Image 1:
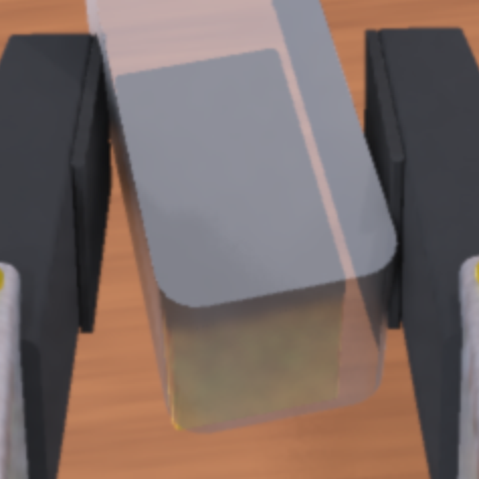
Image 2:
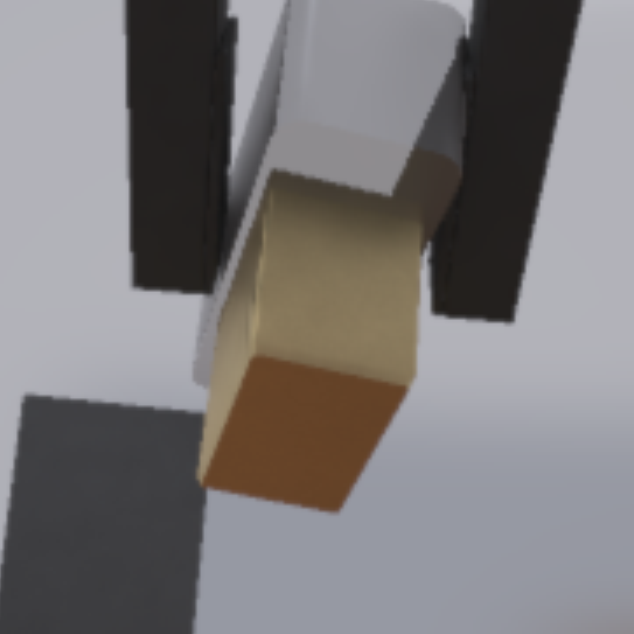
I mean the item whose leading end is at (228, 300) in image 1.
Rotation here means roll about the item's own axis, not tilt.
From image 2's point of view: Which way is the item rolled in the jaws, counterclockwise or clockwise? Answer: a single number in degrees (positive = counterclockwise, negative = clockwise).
-12

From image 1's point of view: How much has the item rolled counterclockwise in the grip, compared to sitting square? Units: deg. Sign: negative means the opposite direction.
12

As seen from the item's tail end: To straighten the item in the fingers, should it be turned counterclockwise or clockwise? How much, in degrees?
clockwise, 12 degrees
